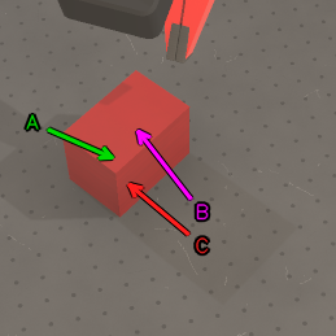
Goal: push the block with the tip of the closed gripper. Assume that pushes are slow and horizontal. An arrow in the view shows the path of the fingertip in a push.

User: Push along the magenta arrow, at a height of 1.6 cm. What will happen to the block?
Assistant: It slides, and turns counterclockwise by about 55° (seen from above).
